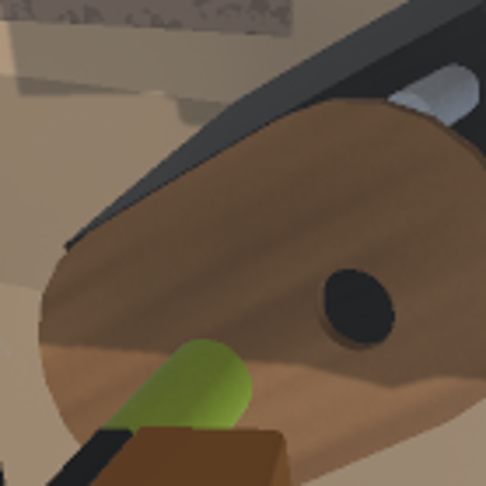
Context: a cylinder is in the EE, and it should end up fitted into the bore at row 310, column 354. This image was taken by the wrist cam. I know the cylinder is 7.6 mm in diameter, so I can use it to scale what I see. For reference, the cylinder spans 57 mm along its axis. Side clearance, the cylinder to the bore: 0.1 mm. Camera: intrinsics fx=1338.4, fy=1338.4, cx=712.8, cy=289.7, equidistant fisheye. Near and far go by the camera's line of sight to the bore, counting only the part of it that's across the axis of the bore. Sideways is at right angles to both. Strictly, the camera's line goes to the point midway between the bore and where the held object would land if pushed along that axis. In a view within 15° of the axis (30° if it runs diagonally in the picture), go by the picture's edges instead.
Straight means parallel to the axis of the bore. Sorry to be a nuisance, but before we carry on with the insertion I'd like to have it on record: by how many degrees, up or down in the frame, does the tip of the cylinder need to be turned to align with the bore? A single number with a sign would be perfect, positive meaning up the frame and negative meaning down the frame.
-5°
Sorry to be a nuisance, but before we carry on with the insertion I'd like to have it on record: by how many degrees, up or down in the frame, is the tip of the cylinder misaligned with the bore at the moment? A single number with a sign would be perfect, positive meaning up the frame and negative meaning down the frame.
+5°
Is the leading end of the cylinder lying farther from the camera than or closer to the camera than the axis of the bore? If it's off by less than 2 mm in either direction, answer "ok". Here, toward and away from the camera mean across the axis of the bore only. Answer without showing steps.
Farther
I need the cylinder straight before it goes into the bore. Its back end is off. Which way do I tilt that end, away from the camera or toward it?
Away from the camera.
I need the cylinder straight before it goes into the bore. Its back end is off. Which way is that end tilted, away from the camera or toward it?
Toward the camera.
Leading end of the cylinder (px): [208, 382]
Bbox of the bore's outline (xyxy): [315, 269, 394, 350]
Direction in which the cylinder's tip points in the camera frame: [0.00, -0.32, 0.95]
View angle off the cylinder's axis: 31 degrees
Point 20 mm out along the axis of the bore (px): [260, 397]
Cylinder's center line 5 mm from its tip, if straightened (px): [180, 406]
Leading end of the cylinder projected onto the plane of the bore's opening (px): [286, 316]
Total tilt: 7 degrees
